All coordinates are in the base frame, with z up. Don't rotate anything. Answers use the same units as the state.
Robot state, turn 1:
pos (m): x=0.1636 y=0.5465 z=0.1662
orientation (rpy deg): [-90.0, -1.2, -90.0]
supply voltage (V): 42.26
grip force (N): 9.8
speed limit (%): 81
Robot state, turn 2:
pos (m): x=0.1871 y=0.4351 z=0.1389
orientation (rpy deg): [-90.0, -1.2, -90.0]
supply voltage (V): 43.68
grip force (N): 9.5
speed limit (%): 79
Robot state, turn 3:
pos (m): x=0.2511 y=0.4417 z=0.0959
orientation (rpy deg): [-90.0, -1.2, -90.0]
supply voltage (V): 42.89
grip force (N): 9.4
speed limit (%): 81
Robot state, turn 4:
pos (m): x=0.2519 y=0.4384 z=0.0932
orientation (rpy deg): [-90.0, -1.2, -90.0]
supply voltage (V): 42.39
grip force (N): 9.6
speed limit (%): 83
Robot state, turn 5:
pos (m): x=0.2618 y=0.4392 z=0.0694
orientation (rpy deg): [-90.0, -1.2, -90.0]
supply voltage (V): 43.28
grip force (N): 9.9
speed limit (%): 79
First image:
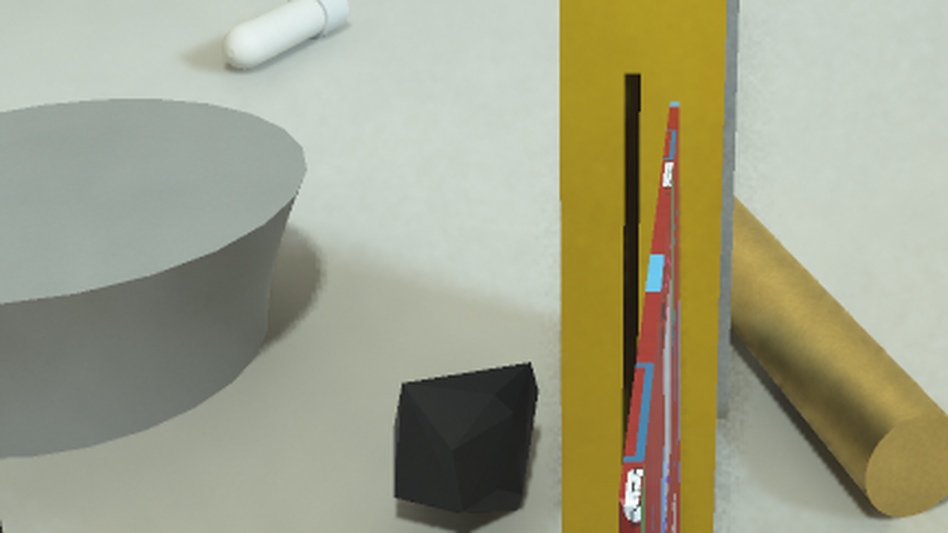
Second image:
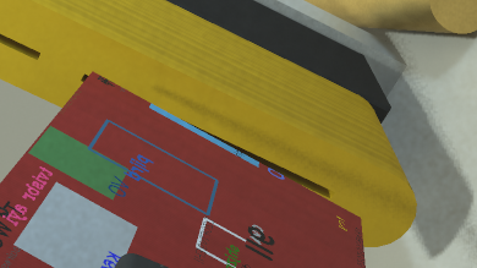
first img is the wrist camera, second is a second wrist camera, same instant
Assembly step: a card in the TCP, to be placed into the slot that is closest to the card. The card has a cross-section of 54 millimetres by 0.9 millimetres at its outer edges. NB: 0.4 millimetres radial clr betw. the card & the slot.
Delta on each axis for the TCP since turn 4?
x=0.0099 y=0.0008 z=-0.0238
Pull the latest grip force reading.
9.9 N
